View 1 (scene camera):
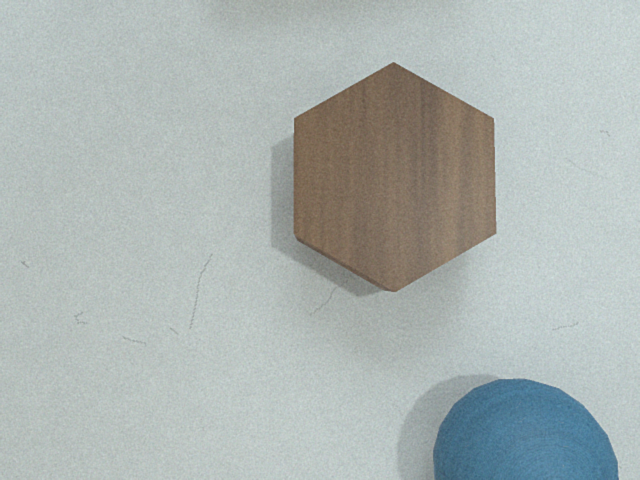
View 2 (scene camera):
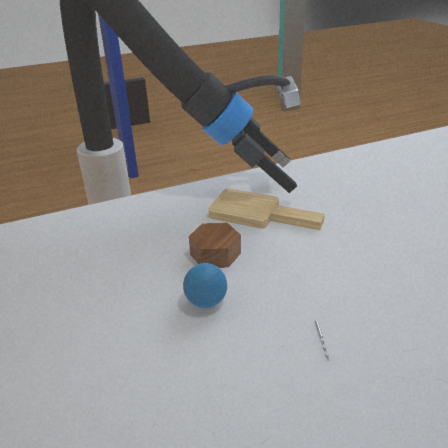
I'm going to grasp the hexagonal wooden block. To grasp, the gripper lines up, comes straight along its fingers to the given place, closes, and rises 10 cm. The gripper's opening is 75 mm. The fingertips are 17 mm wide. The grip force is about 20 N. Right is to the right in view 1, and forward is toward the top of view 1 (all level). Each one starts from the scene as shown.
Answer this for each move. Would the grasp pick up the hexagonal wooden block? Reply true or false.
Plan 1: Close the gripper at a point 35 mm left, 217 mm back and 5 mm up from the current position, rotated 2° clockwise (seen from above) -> false
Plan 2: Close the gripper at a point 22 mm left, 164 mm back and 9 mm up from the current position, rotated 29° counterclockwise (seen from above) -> false
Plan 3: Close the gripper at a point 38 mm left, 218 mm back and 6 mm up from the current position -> false
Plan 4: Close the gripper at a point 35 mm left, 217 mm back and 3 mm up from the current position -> false
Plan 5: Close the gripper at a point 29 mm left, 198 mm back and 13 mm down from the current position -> false
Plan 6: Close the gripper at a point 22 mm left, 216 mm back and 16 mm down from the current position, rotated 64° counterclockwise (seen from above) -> true
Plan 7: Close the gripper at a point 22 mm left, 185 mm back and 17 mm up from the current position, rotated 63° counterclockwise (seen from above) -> false
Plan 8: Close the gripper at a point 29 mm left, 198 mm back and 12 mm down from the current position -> false
